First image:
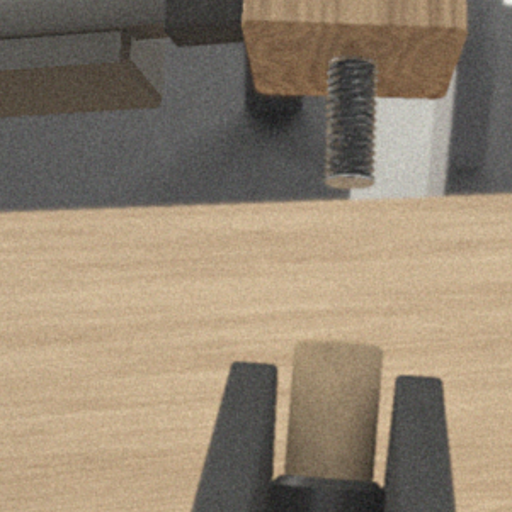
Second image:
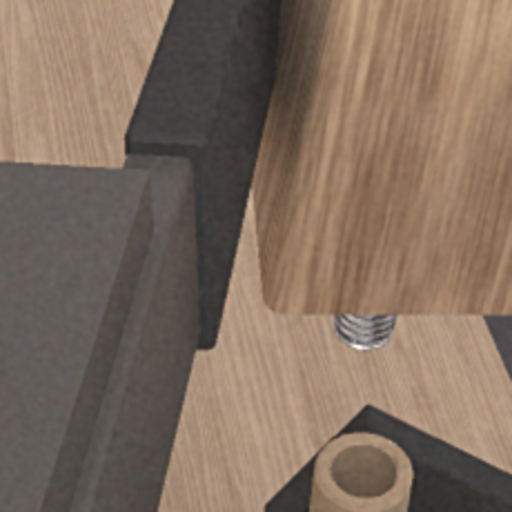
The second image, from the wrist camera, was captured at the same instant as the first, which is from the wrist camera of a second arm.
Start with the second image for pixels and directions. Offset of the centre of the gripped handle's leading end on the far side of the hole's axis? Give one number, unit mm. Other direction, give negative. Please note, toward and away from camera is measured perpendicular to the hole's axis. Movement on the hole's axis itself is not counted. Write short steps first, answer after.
The second image: leading end at [362, 328], hole at [364, 468]
The first image: leading end at [349, 183], hole at [339, 344]
Let g be the gap along the axis, d the offset away from the second image's camera, and s the offset to the right in the second image
s ≈ -2.1 mm
In the second image it looks 12.1 mm out along the axis: 0.67 g + 0.74 d + 0.01 s = 12.1
In the first image it looks 18.6 mm out along the axis: 0.99 g + 0.03 d + 0.13 s = 18.6
Solving: g = 19.1 mm, d = -0.9 mm
=> -0.9
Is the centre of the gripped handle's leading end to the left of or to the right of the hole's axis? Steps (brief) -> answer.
Leading end at [362, 328], hole at [364, 468]
Gap along the axis ≈ 19.0 mm
Pushed straight in, it lands at [342, 472]
Its miss has a component of 21.1 px left
Scale that way ≈ 9.94 px/mm
Offset = 21.1 / 9.94 = 2.1 mm
=> left
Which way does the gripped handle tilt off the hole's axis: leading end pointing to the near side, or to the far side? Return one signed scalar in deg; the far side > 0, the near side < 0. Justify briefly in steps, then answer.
If it were straight, the gripped handle would be seen about 47° from end-on
It's seen about 45° from end-on
Its rear end leans 47 - 45 = 2° to the near side, so its leading end points to the far side
=> 2
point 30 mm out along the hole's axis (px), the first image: [360, 83]
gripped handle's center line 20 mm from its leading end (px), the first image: [354, 11]
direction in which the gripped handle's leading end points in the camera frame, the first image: [-0.03, 1.00, -0.02]
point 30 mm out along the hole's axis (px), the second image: [398, 233]
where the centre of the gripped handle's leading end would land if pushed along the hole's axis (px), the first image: [336, 347]
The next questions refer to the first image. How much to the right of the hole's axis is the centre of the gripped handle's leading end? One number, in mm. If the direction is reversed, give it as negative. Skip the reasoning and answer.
-0.3
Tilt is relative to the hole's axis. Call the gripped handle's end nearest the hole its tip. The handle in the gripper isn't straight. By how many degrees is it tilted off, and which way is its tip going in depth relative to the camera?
3°, tip away from the camera
